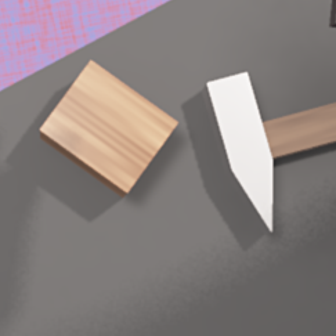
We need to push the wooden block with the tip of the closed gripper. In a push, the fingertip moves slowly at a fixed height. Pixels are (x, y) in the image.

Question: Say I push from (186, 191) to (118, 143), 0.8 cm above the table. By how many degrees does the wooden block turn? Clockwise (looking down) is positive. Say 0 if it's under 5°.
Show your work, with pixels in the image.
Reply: In the image, it goes mostly left.
The center of mass is at (107, 130).
The push's line passes through the center of mass.
Pushing left, through the center of mass, slides it with almost no turn.
Answer: 0
